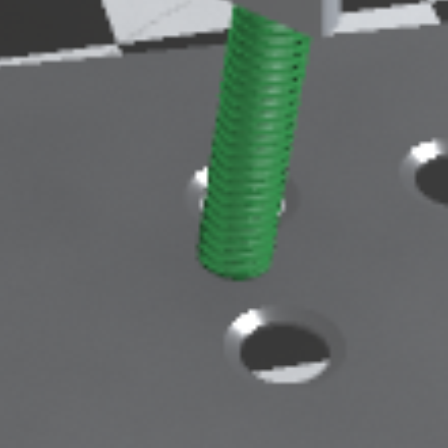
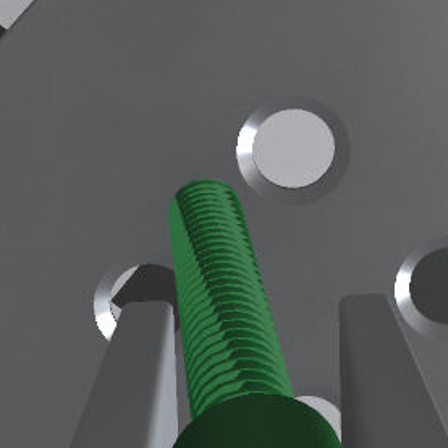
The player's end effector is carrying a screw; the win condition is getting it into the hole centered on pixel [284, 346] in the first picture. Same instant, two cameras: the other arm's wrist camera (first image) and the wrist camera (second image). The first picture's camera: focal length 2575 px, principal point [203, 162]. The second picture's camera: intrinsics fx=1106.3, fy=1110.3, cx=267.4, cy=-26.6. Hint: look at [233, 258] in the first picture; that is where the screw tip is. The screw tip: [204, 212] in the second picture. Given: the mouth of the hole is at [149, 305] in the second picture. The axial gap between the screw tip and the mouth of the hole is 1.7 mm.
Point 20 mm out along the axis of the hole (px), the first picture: [289, 223]
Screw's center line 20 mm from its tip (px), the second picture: [218, 284]
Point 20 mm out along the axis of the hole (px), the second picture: [135, 381]
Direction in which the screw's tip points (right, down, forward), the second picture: [-0.13, -0.21, 0.97]
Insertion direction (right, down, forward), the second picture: [-0.02, -0.15, 0.99]
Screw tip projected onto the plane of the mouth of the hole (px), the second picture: [205, 207]
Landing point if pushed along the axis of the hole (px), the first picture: [233, 268]
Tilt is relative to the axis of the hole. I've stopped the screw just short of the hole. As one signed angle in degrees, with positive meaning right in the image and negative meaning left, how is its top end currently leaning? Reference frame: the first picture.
6°
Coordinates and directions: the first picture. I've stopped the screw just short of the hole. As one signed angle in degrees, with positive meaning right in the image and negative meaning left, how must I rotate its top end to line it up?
-6°
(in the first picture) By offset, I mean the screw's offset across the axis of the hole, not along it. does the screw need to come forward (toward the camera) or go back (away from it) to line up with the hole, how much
forward, 14.3 mm
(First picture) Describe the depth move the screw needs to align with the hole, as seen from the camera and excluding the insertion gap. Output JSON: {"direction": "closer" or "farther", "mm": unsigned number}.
{"direction": "closer", "mm": 14.3}
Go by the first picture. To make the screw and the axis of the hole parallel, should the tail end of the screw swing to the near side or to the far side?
Near side
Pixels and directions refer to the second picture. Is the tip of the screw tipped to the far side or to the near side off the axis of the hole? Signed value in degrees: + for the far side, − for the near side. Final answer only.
-2
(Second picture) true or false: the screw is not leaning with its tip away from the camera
true
